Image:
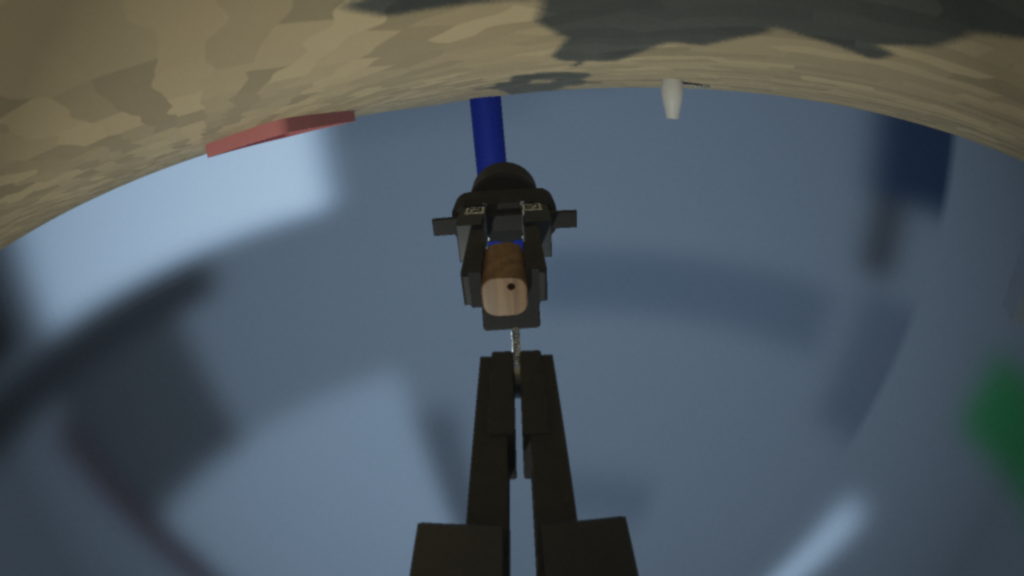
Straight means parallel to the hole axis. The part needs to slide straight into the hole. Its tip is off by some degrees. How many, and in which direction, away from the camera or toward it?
3 degrees, away from the camera.

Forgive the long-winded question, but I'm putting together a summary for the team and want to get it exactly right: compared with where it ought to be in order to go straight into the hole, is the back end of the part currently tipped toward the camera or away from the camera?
Toward

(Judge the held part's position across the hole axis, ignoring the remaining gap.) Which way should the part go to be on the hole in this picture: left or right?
left

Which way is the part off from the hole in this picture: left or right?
right

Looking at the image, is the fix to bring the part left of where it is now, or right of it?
The fix is to bring it left.
